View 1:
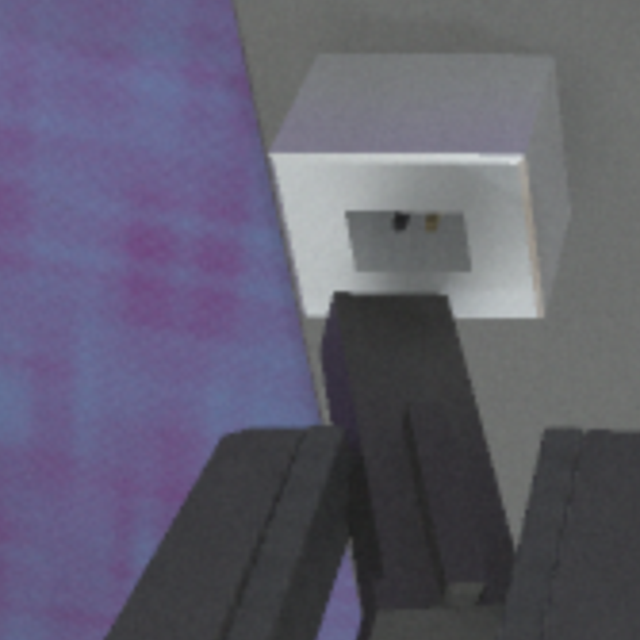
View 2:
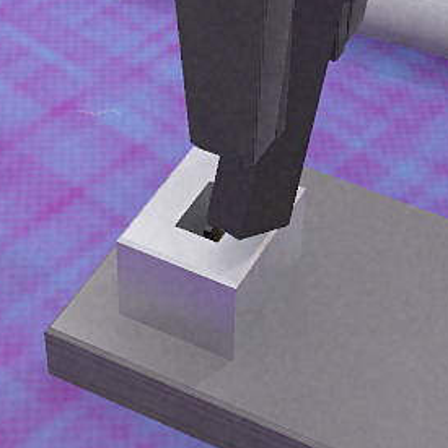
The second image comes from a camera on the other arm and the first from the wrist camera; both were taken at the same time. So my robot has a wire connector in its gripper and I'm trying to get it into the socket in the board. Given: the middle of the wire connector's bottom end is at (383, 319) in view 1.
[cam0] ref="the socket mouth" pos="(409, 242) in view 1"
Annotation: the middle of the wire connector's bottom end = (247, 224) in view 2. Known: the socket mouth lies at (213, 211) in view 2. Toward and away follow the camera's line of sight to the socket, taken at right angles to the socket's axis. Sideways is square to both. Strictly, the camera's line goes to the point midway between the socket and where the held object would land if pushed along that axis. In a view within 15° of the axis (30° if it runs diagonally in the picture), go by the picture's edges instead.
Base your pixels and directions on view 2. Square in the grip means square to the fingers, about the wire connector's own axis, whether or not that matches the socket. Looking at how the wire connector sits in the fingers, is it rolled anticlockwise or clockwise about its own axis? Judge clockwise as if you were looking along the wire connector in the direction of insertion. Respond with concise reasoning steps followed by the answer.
Across its tip, its midline runs from (230, 214) to (264, 235)
Square in the fingers, that would run from (226, 216) to (268, 233)
So it's rolled about 19° clockwise
So: clockwise

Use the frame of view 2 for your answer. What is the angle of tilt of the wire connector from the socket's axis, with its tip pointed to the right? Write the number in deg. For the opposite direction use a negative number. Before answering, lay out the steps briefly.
Tip at (247, 224)
20 mm back along its center line: (291, 30)
If it were straight, that would be at (255, 62)
The difference has a component of 37.2 px to the right
At about 11.36 px/mm, that's 37.2 / 11.36 = 3.3 mm
Its rear end leans asin(3.3 / 20) = 9° that way, so its tip points to the left
So: -9

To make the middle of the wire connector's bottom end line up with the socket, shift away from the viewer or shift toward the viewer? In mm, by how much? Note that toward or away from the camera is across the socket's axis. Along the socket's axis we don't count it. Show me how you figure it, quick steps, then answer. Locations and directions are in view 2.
View 2: tip at (247, 224), socket at (213, 211)
View 1: tip at (383, 319), socket at (409, 242)
Let g be the gap along the axis, d the offset away from view 2's camera, and s the offset to the right in view 2
s ≈ 3.3 mm
In view 2 it looks -1.2 mm out along the axis: 0.71 g + 0.71 d - 0.01 s = -1.2
In view 1 it looks 4.9 mm out along the axis: 0.67 g - 0.55 d + 0.49 s = 4.9
Solving: g = 1.9 mm, d = -3.6 mm
So: away, 3.6 mm

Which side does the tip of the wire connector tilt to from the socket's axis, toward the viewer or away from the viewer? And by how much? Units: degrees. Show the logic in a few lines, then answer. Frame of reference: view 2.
If it were straight, the wire connector would be seen about 44° from end-on
It's seen about 64° from end-on
Its rear end leans 64 - 44 = 20° away from the viewer, so its tip points toward the viewer
So: toward, 20°

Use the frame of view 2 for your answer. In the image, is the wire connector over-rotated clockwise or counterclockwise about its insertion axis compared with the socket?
clockwise

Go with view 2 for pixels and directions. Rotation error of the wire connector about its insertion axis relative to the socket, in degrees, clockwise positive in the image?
+19

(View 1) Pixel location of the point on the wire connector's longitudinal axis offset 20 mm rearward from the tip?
(435, 563)

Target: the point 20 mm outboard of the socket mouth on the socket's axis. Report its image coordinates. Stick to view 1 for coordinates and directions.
(318, 494)

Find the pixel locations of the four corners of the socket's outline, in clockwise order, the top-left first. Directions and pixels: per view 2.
(209, 180), (251, 196), (217, 243), (174, 226)

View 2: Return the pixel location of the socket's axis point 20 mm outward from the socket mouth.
(217, 52)

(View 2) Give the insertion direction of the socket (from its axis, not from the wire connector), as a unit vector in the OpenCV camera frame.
[-0.05, 0.74, 0.67]

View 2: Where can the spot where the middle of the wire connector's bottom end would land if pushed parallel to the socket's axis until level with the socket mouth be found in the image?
(246, 238)

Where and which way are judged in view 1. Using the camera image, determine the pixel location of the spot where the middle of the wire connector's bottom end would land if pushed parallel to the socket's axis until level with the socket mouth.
(390, 298)
